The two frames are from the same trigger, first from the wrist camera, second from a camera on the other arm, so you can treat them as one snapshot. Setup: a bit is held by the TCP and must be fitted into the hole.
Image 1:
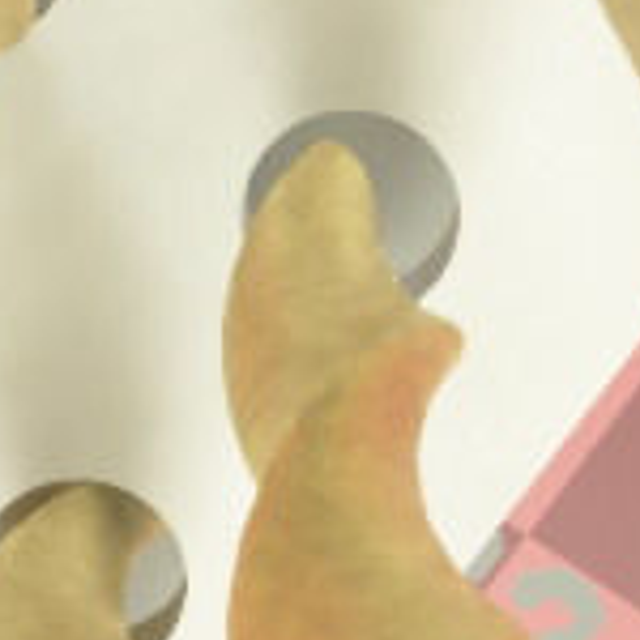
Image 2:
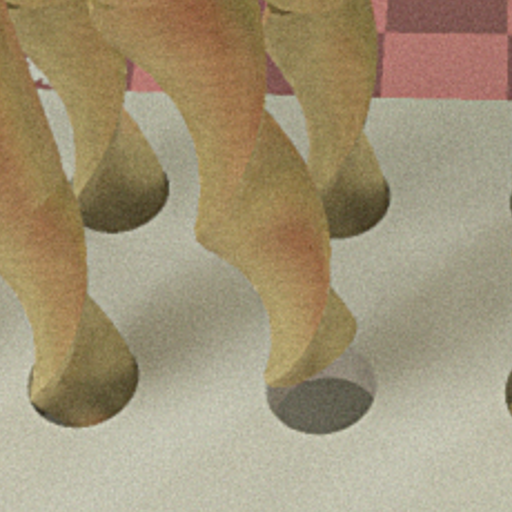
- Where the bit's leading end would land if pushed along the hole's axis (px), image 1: (333, 218)
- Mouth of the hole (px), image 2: (321, 386)
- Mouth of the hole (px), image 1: (351, 217)

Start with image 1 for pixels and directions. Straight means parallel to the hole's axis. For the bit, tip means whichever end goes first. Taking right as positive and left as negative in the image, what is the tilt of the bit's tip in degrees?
-3°
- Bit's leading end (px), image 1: (331, 243)
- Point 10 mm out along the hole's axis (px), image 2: (312, 336)

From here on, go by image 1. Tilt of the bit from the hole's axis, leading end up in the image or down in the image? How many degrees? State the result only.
Up, 7 degrees
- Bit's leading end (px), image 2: (310, 351)
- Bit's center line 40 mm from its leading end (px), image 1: (372, 590)
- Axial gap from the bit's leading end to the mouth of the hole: 6 mm
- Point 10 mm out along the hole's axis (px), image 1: (350, 259)
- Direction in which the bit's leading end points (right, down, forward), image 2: [0.08, 0.38, 0.92]
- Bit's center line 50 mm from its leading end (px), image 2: (197, 65)
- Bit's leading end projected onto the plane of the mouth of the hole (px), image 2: (315, 380)

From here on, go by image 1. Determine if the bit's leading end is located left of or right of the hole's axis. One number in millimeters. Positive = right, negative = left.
-1

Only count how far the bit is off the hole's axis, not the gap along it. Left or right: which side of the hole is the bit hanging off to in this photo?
left

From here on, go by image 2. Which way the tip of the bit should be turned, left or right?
It should be turned to the left.

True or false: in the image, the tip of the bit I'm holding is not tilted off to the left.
True

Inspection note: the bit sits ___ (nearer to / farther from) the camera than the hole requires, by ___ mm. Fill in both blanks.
Farther from, 1 mm

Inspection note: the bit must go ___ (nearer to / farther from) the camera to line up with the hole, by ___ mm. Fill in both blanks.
Nearer to, 1 mm
